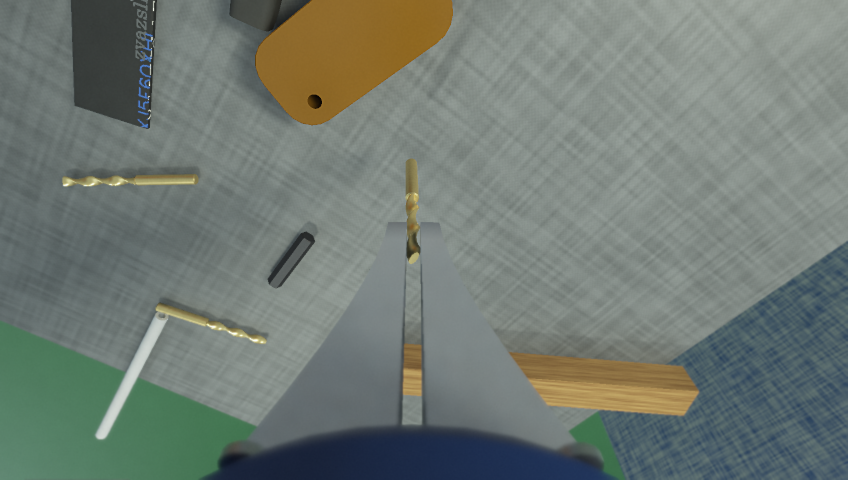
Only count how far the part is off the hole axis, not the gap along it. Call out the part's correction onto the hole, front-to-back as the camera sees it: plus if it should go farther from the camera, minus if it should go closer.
-8.3 mm
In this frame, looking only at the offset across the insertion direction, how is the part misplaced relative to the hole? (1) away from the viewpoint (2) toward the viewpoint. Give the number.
1
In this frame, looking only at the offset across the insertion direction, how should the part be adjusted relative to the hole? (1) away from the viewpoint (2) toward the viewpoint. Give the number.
2
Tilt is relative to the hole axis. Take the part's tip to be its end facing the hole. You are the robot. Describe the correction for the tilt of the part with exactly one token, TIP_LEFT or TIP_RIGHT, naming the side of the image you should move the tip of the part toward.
TIP_RIGHT
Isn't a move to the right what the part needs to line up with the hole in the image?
No
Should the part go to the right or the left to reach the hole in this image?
The left
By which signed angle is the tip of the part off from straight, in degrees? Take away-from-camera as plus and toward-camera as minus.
-4°
